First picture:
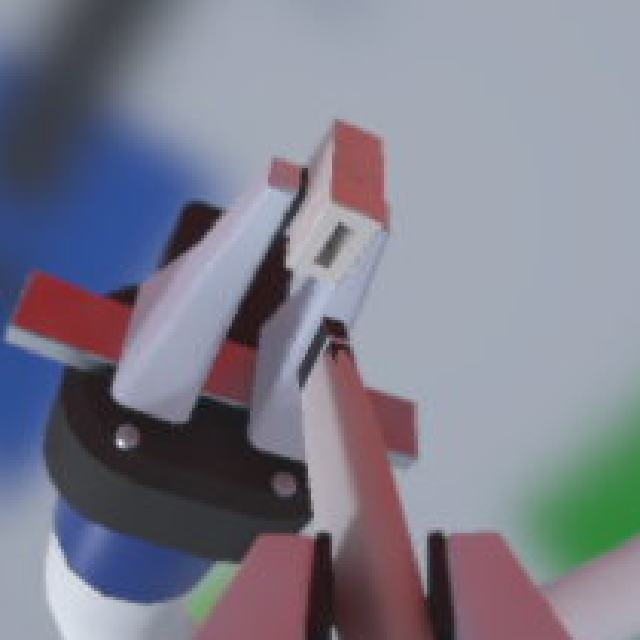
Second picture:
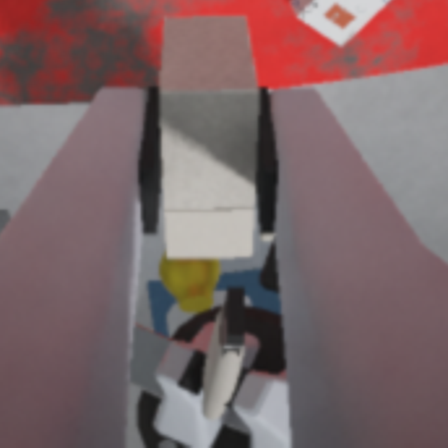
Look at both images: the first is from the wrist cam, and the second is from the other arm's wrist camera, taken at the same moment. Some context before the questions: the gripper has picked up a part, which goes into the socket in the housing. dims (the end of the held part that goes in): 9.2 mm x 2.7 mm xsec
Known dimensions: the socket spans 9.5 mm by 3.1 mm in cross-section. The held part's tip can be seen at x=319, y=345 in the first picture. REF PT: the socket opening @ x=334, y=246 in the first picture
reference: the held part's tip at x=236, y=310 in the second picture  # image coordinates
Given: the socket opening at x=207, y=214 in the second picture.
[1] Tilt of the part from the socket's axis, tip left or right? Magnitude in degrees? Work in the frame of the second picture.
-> right, 4°
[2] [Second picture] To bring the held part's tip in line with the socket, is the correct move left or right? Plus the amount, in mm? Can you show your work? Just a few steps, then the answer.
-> Tip at x=236, y=310, socket at x=207, y=214
Gap along the axis ≈ 29.1 mm
Pushed straight in, it lands at x=241, y=175
Its miss has a component of 33.5 px right
Scale that way ≈ 7.95 px/mm
Offset = 33.5 / 7.95 = 4.2 mm
Answer: left, 4.2 mm
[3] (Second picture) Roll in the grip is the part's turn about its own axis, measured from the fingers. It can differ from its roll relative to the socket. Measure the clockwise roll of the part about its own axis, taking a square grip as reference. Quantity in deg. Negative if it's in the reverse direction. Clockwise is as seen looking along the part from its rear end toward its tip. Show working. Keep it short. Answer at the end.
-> Across its tip, its midline runs from x=228, y=310 to x=244, y=310
Square in the fingers, that would run from x=229, y=306 to x=244, y=313
So it's rolled about 26° clockwise
Answer: +26
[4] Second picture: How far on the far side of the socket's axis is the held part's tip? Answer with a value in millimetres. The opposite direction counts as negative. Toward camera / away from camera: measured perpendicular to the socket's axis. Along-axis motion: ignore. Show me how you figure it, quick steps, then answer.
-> The second picture: tip at x=236, y=310, socket at x=207, y=214
The first picture: tip at x=319, y=345, socket at x=334, y=246
Let g be the gap along the axis, d the offset away from the second picture's camera, and s the offset to the right in the second picture
s ≈ 4.2 mm
In the second picture it looks 15.9 mm out along the axis: 0.72 g - 0.69 d + 0.02 s = 15.9
In the first picture it looks -1.2 mm across the axis (right is positive): 0.36 d - 0.93 s = -1.2
Solving: g = 29.2 mm, d = 7.5 mm
Answer: +7.5
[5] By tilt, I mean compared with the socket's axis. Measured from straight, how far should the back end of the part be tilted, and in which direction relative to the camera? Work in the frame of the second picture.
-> 14°, toward the camera
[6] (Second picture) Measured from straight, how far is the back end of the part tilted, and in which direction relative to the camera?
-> 14°, away from the camera
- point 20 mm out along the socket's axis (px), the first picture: x=329, y=339
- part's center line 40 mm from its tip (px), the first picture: x=376, y=604
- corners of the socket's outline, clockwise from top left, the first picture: x=339, y=222, x=356, y=229, x=329, y=269, x=312, y=262
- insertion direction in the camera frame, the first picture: [0.01, -0.63, 0.78]
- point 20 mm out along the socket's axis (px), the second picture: x=207, y=311
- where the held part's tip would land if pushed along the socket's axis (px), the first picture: x=328, y=203
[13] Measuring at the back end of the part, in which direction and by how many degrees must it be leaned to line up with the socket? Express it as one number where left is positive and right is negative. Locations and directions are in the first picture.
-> +9°
